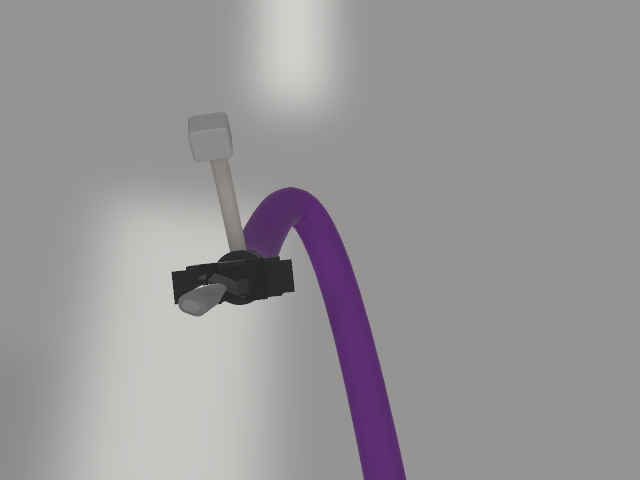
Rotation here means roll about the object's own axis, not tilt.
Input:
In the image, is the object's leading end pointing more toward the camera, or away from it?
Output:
toward
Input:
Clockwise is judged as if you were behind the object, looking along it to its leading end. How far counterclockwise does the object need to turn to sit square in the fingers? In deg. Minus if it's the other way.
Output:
-26
